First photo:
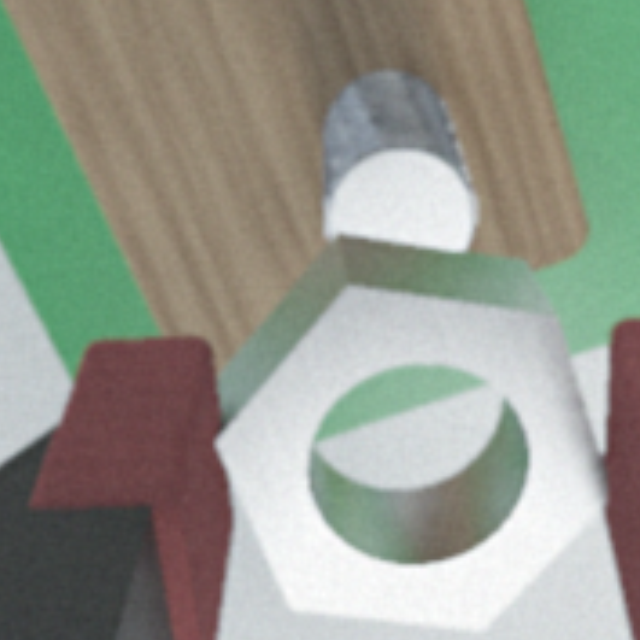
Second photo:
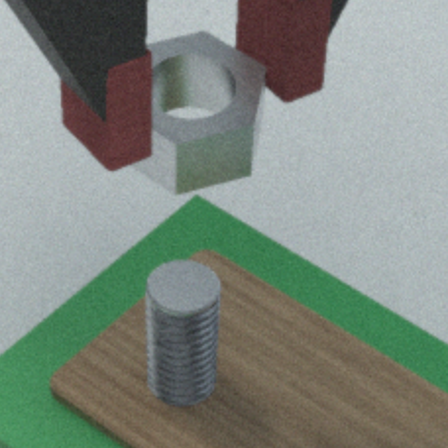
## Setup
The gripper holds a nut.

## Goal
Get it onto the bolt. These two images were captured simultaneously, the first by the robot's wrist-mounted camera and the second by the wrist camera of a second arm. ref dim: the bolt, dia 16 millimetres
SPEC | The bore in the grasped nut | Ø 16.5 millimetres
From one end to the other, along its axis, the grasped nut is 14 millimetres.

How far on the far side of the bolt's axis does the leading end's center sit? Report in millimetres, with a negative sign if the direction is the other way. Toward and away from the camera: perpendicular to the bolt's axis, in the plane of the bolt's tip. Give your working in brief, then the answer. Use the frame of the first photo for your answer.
The first photo: leading end at (401,397), bolt at (401,220)
The second photo: leading end at (189,138), bolt at (183,285)
Let g be the gap along the axis, d the offset away from the first photo's camera, and s the offset to the right in the first photo
s ≈ -2.1 mm
In the first photo it looks 13.9 mm out along the axis: 0.33 g + 0.94 d + 0.02 s = 13.9
In the second photo it looks 27.6 mm out along the axis: 0.68 g + 0.57 d - 0.46 s = 27.6
Solving: g = 37.9 mm, d = 1.5 mm
=> +1.5
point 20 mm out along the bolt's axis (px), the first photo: (412,294)
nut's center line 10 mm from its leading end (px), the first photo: (414,448)
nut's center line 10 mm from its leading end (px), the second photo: (190,100)
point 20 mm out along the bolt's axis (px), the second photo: (184,216)
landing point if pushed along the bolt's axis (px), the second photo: (187,277)
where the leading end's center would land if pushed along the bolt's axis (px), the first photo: (382,234)
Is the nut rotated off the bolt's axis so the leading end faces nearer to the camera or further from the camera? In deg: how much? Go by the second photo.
further, 4°
